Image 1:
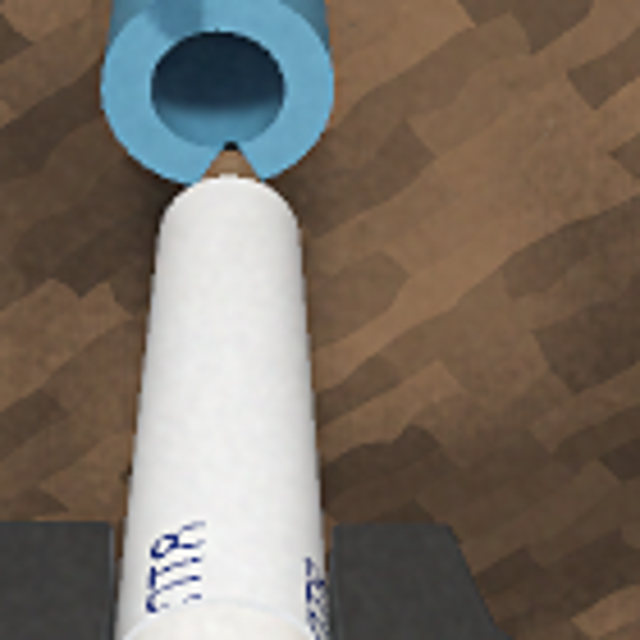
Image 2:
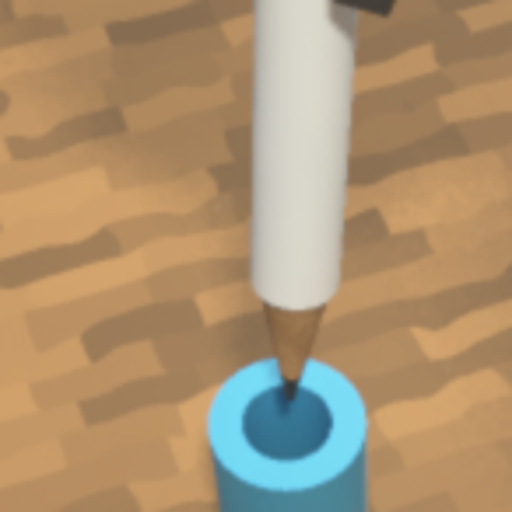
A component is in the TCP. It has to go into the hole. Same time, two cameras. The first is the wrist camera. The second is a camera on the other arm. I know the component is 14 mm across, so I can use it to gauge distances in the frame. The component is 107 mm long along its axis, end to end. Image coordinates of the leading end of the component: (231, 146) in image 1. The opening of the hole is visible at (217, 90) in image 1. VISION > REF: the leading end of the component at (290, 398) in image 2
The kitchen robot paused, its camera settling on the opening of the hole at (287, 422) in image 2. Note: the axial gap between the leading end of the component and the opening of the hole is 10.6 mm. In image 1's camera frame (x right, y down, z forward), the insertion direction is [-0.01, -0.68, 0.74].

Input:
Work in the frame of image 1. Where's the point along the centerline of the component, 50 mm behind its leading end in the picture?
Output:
(227, 345)

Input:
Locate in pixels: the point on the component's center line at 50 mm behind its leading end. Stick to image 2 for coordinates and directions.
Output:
(299, 166)

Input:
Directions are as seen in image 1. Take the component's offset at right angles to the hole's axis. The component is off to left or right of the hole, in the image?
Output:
Right

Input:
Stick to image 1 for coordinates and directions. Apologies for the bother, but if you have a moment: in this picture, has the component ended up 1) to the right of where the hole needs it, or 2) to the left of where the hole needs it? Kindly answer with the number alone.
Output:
1

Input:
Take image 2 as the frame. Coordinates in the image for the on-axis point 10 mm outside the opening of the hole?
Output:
(284, 391)

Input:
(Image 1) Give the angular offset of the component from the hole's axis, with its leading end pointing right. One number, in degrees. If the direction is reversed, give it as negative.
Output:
0

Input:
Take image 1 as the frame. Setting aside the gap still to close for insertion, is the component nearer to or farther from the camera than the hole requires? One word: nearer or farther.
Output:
farther

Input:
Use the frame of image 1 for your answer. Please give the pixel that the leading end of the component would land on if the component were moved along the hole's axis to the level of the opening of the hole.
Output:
(231, 101)

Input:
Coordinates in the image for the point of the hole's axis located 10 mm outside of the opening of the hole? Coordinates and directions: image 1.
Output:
(216, 132)

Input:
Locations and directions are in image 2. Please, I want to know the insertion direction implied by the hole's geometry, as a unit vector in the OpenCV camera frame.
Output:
[0.00, 0.44, 0.90]

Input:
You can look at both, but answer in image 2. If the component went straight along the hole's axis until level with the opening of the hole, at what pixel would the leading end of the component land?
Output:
(292, 432)

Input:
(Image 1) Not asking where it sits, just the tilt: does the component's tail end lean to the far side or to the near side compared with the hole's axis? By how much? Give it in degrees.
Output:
Near side, 11°
